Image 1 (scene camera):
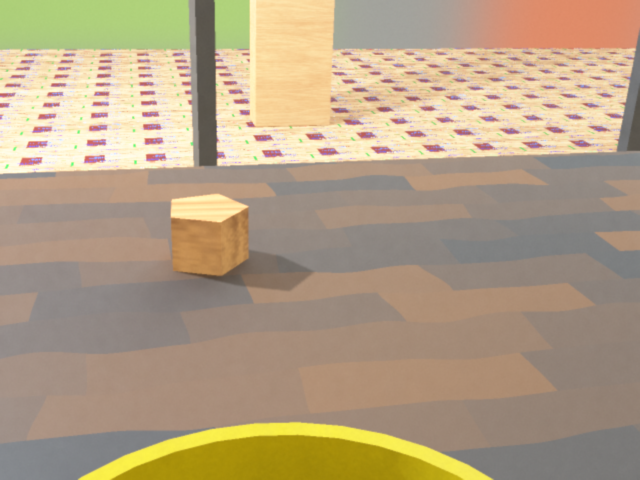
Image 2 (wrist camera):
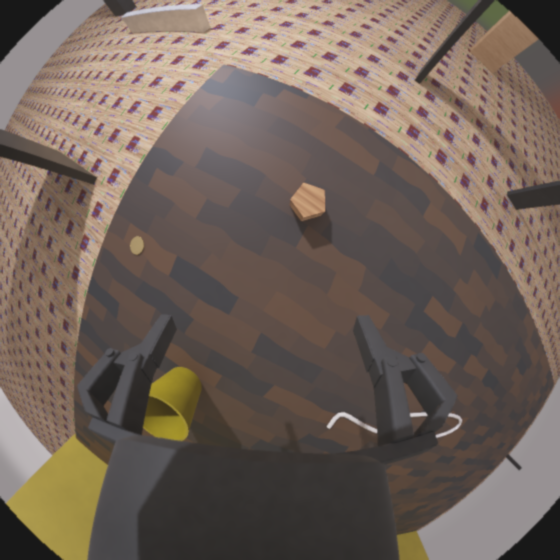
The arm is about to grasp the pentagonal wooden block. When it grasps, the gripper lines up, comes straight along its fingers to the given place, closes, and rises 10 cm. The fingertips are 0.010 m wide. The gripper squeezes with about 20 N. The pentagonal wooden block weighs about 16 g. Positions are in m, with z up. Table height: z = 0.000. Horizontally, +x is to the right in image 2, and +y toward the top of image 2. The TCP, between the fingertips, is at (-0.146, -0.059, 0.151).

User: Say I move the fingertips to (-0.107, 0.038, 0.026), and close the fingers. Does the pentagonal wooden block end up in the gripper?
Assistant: Yes
